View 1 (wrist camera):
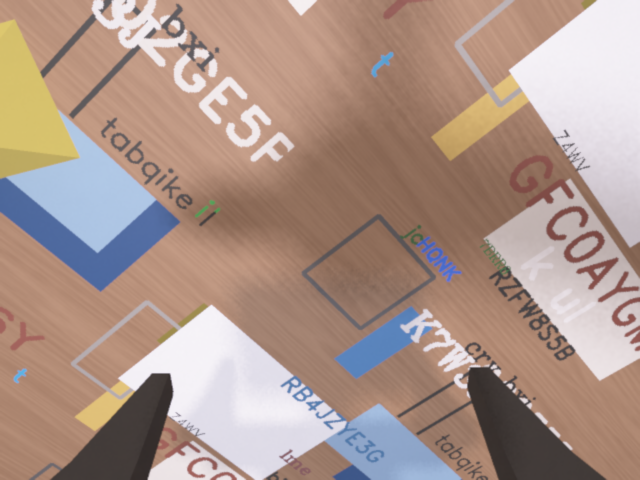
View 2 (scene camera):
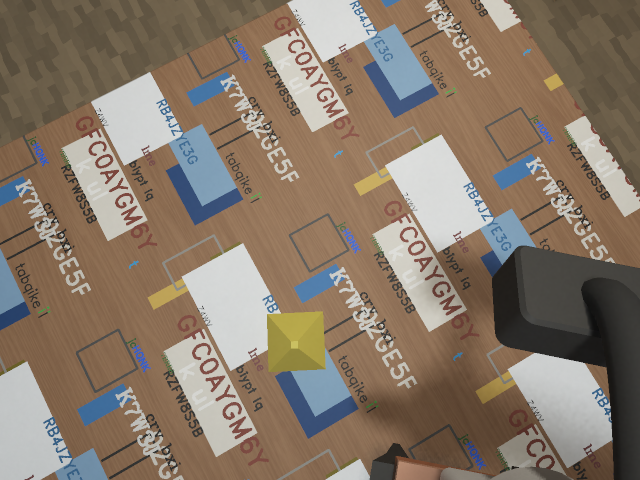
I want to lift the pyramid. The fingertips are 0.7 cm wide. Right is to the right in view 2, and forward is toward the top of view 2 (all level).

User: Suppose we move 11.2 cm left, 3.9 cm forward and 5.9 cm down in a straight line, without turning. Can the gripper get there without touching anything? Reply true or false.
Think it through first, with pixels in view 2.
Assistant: Path of the gripper's tip: (454, 460) to (272, 374)
Height above the table: 8.2 cm to 2.3 cm
Nothing is in the way.
Answer: true
